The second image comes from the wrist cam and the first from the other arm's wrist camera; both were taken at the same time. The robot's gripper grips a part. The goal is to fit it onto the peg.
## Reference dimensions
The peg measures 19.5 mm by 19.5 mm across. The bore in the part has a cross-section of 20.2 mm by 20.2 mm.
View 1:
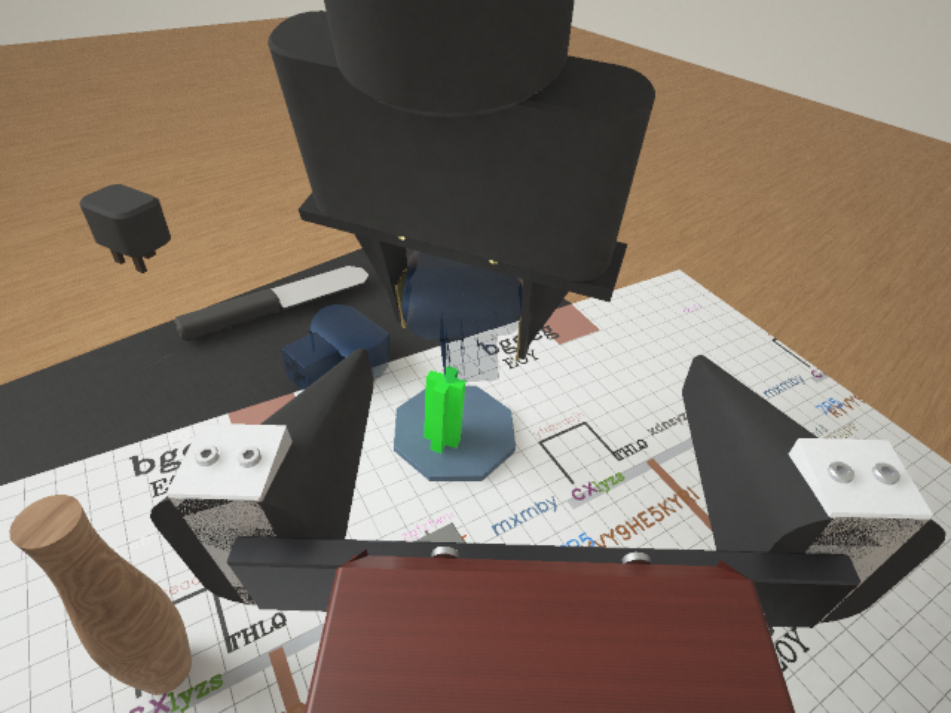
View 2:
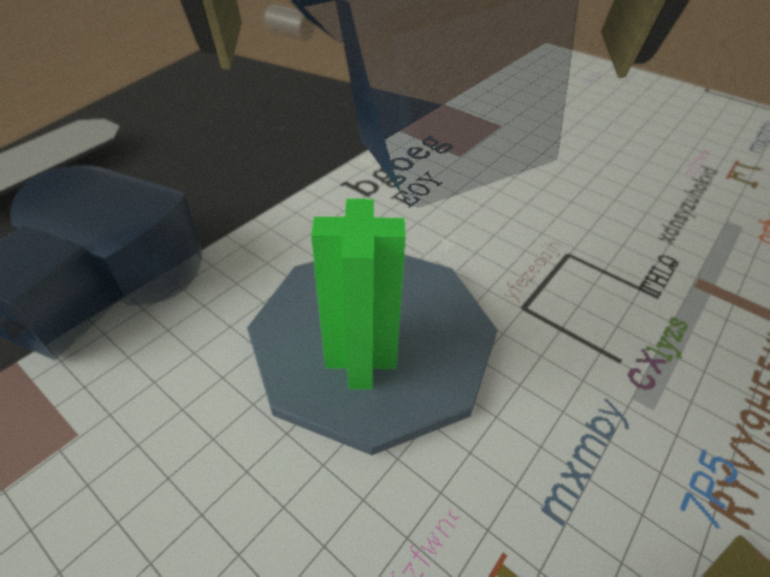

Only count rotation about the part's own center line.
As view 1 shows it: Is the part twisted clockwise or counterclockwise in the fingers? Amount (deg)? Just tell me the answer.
Counterclockwise, 20.3°
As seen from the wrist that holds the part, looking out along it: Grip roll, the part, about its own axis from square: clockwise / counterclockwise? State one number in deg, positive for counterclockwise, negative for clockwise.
20.3
